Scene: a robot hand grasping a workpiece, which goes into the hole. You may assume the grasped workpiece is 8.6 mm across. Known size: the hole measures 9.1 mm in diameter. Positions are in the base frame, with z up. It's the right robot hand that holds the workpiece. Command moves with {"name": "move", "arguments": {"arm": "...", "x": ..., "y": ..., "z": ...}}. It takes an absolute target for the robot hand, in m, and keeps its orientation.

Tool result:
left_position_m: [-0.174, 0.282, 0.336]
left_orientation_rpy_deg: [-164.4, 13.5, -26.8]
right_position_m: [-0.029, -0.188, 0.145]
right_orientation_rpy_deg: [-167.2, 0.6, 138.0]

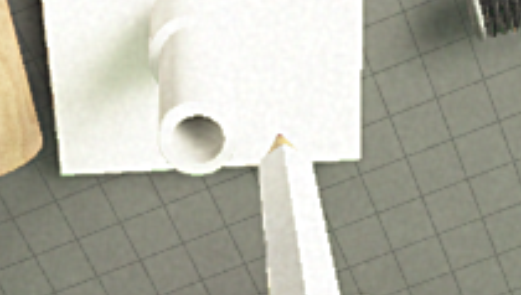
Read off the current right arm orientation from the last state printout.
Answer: [-167.2, 0.6, 138.0]
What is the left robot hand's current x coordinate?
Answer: -0.174 m
